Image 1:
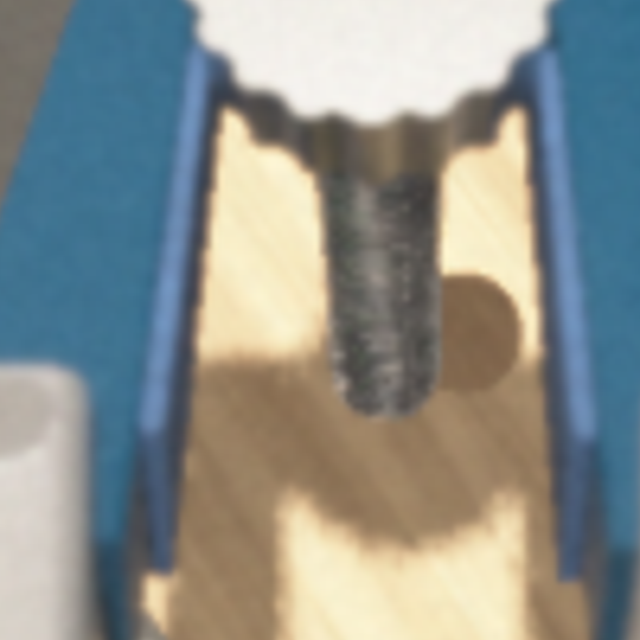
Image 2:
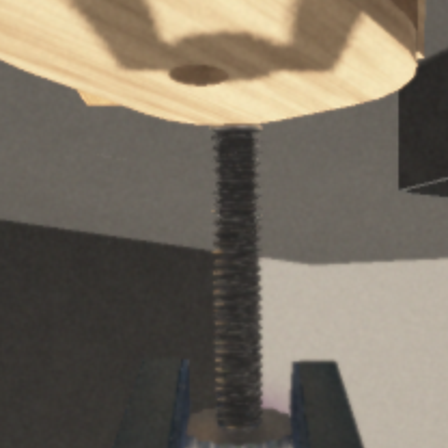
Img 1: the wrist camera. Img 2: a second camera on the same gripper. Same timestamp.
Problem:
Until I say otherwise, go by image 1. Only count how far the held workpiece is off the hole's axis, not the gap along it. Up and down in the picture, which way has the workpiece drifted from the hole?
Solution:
Down
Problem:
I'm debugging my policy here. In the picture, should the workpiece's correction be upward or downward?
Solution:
Upward
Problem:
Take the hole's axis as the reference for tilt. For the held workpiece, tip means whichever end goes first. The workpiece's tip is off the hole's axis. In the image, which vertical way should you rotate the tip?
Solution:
Up
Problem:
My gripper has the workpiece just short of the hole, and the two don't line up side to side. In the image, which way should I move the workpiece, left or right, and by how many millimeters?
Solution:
Right, 5.9 mm
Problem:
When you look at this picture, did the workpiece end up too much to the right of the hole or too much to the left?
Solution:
left
